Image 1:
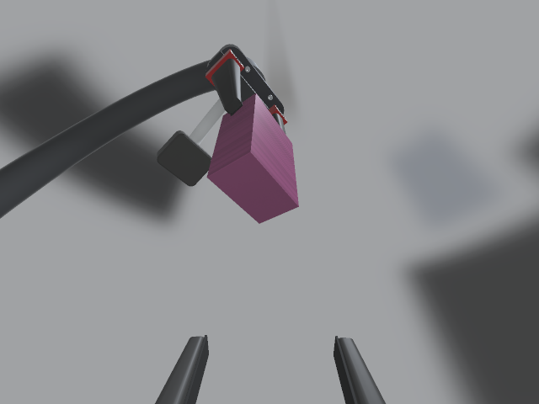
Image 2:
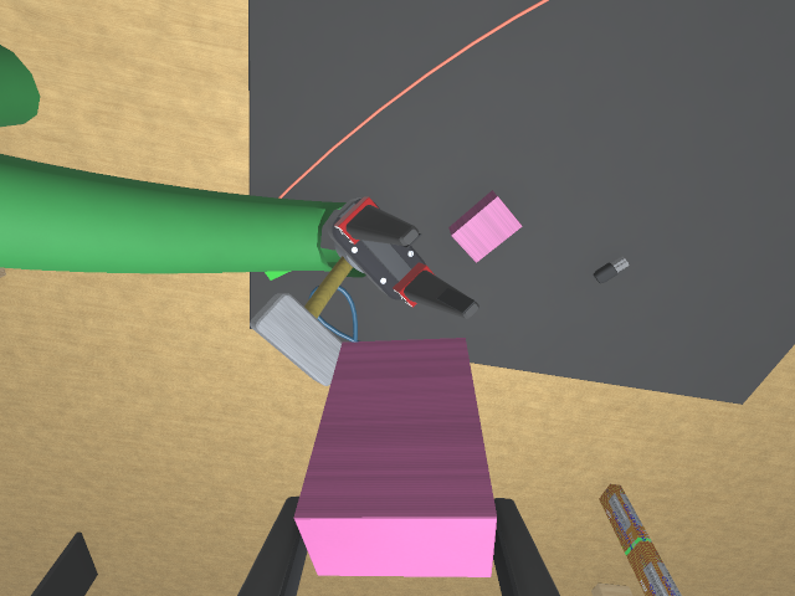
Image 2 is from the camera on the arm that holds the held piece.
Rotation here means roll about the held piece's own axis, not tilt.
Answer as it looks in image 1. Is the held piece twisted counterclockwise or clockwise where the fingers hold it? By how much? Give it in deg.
clockwise, 5°

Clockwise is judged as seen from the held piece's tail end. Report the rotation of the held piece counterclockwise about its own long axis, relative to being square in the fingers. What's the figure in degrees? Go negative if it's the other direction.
5

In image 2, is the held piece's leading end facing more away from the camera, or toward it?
away

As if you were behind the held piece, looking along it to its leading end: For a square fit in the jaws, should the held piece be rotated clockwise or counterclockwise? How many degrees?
clockwise, 5°
